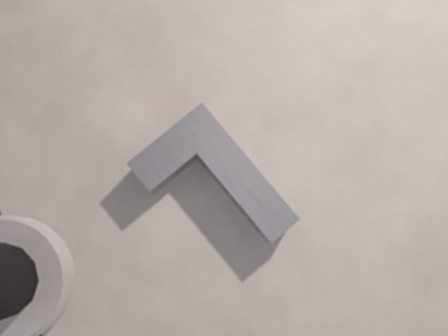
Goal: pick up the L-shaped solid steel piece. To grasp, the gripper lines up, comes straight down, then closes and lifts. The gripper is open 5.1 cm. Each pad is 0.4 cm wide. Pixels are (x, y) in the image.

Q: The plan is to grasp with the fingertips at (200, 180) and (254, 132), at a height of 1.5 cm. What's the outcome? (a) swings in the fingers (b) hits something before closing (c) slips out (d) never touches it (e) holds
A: e
